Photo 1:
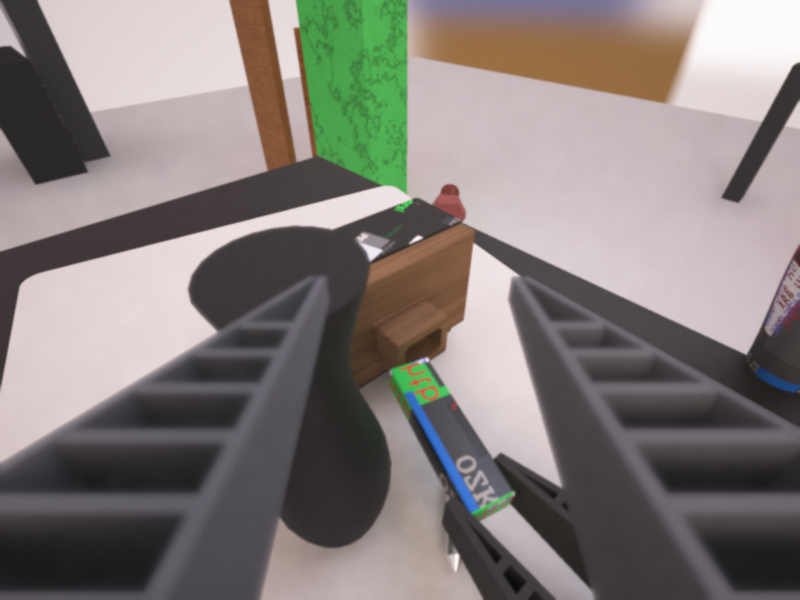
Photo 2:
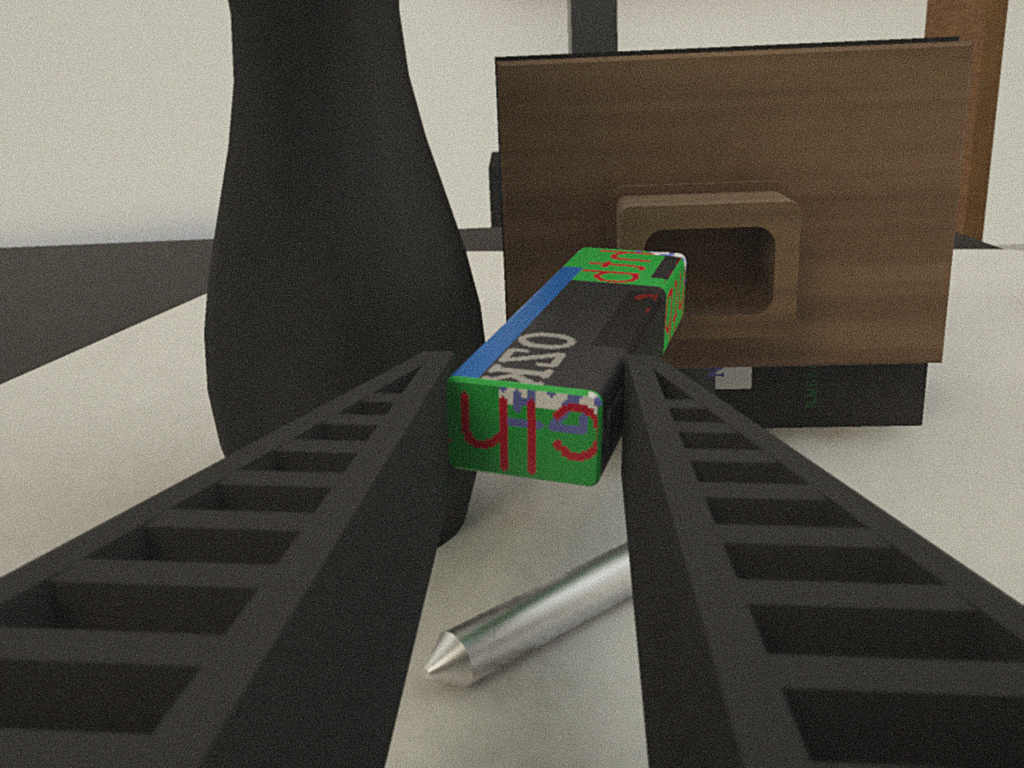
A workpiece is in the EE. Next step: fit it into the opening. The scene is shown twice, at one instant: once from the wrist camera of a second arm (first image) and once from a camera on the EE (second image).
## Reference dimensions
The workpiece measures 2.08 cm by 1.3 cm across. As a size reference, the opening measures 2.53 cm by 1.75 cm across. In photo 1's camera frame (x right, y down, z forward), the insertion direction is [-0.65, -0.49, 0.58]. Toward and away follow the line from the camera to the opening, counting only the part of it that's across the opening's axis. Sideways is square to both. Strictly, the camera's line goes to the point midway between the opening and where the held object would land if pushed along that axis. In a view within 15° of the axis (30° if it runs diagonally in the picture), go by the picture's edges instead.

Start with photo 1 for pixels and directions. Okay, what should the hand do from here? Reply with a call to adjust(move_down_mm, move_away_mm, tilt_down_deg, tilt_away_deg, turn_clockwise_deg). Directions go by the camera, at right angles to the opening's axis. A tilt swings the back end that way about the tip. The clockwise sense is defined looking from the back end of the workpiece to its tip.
adjust(-13.6, 7.7, -14, 5, -2)
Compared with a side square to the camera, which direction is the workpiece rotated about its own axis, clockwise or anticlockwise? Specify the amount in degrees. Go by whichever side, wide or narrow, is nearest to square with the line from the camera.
22° clockwise
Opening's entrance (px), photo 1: (423, 348)
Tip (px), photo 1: (408, 371)
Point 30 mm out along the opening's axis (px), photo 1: (466, 384)
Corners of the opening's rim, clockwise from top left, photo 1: (405, 348), (442, 325), (440, 349), (405, 372)
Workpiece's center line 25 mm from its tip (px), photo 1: (432, 412)
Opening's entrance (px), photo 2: (708, 272)
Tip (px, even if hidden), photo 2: (630, 282)
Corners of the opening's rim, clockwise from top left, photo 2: (644, 230), (776, 226), (772, 314), (644, 317)
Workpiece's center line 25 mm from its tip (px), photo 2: (601, 322)
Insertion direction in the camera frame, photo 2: [0.06, -0.31, 0.95]
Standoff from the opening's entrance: 5.8 mm
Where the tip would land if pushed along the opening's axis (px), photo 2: (629, 276)
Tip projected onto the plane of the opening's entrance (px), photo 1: (400, 364)
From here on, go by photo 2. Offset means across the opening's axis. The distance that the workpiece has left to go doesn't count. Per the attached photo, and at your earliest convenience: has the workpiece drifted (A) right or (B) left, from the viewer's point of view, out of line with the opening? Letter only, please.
B
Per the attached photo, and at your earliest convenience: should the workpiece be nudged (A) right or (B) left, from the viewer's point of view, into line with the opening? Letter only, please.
A
